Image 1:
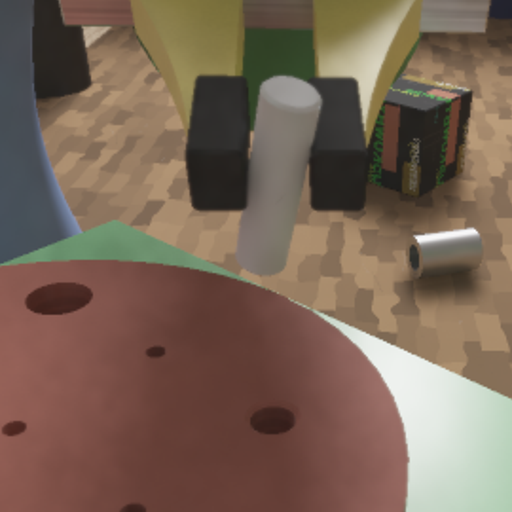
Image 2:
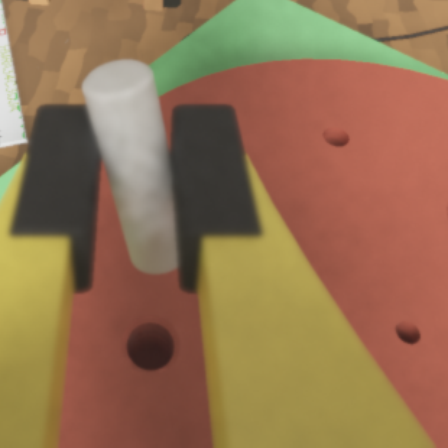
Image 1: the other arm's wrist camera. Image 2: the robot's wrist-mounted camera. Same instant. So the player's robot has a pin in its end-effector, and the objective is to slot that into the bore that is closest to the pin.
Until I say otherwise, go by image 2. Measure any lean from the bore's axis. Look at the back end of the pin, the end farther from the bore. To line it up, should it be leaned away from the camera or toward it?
Toward it

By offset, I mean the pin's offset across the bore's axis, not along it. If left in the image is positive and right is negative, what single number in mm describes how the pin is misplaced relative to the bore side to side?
-1 mm

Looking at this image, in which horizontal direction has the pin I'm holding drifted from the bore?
To the right.

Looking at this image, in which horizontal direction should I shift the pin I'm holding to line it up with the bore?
To the left.

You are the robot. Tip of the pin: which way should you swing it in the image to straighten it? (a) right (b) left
b

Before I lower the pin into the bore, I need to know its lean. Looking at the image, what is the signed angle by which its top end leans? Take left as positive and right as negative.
11.9°

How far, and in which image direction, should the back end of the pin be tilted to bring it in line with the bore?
11.9° to the right
